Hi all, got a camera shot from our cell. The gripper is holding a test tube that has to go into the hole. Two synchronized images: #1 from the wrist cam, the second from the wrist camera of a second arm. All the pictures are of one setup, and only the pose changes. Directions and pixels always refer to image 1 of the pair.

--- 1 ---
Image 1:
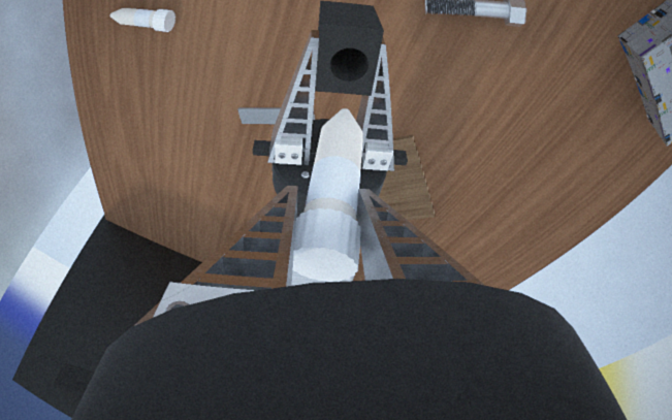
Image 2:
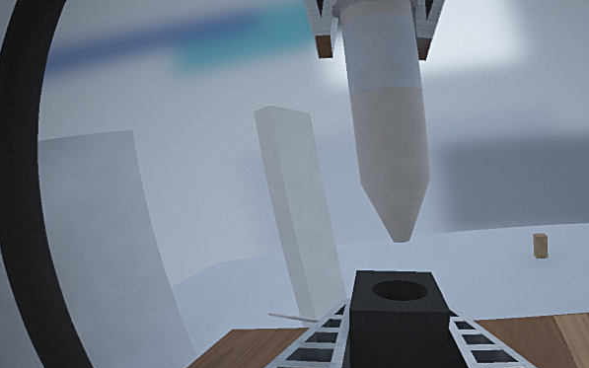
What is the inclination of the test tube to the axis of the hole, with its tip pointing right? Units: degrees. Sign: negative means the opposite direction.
8
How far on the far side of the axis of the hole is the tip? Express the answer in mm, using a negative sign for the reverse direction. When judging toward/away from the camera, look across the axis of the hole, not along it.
14.8
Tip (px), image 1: [345, 112]
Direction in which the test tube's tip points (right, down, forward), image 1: [0.18, -0.76, 0.63]

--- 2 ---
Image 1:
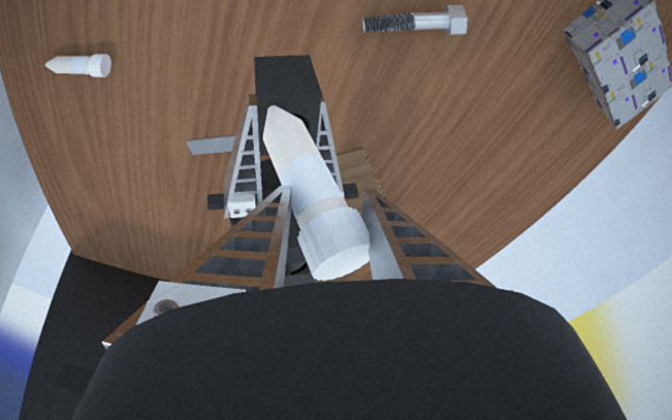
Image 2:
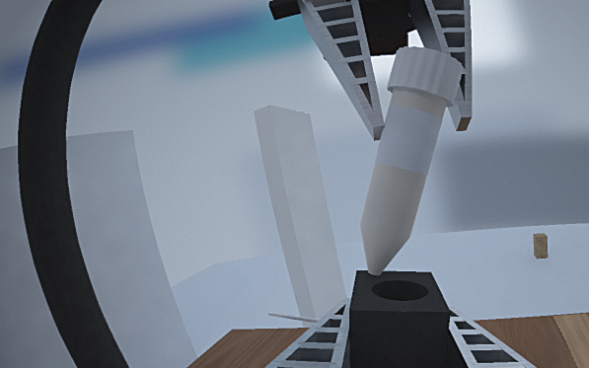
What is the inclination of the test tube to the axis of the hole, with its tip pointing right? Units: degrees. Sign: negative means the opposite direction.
-12
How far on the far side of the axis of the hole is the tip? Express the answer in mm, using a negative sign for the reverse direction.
-15.3
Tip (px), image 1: [272, 109]
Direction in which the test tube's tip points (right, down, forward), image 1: [-0.34, -0.76, 0.55]

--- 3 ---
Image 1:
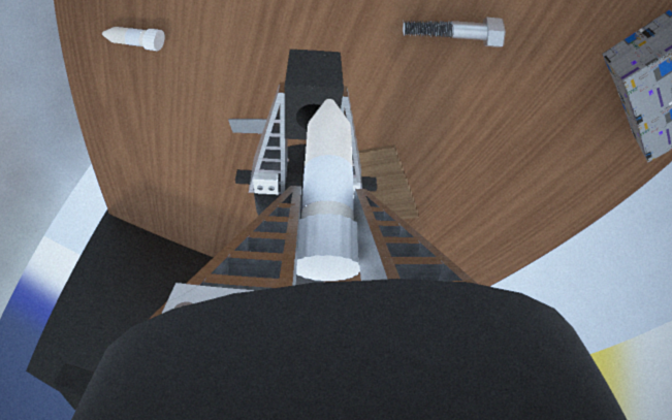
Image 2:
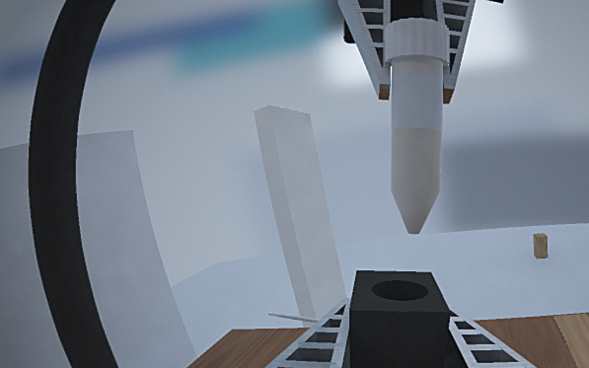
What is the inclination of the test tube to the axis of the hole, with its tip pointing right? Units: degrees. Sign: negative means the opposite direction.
1
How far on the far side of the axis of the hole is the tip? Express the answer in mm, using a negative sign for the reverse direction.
-23.2
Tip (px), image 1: [329, 102]
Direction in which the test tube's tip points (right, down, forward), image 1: [0.06, -0.82, 0.56]
